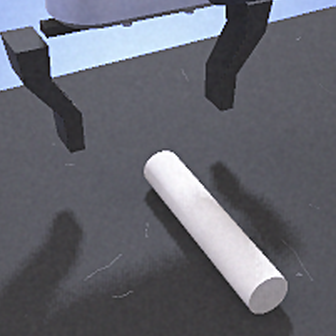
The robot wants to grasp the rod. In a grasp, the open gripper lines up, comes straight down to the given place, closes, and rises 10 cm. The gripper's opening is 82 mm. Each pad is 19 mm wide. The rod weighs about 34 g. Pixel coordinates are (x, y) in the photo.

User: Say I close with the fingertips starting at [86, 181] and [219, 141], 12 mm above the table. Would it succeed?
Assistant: Yes.
